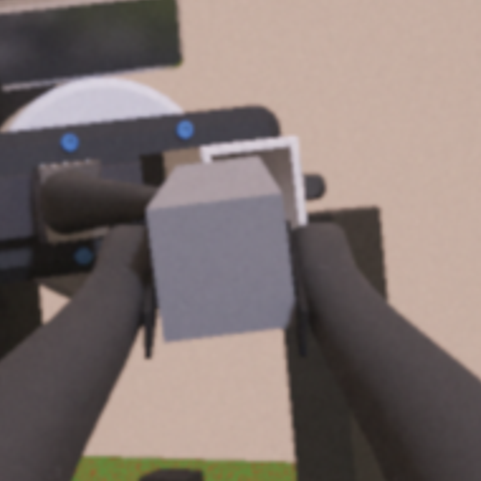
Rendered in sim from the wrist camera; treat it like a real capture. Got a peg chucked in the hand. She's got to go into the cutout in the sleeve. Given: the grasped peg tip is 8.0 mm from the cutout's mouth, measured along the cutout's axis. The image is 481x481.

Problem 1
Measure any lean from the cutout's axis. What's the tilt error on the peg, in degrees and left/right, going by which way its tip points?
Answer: 14° right

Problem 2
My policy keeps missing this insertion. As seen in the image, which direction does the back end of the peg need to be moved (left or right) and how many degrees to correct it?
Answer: Right, 14 degrees

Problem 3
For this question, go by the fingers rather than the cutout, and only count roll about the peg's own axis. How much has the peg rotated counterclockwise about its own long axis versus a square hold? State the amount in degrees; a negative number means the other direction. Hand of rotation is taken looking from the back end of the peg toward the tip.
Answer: 6

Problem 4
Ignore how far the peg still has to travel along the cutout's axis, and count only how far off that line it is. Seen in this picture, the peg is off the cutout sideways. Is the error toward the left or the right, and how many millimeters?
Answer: Toward the left, 8.6 mm

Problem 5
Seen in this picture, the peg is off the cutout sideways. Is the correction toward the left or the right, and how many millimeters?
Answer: Toward the right, 8.6 mm

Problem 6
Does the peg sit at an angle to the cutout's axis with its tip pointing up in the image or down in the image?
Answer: Up

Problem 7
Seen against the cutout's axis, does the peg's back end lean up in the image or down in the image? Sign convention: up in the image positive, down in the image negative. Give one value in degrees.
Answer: -4

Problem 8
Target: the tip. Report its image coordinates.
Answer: (222, 201)

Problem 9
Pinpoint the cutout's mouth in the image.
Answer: (255, 192)

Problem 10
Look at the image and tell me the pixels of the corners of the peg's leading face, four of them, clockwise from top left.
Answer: (176, 166), (258, 156), (268, 237), (186, 247)

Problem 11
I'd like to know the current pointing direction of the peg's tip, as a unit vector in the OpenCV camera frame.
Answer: [0.00, -0.10, 1.00]

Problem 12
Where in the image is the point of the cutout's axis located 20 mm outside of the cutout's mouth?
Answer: (285, 192)

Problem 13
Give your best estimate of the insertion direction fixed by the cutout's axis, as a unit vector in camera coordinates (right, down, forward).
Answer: [-0.24, -0.03, 0.97]

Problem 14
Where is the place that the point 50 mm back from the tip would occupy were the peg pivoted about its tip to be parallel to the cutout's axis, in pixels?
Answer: (304, 205)

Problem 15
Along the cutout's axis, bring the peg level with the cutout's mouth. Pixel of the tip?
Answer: (212, 201)
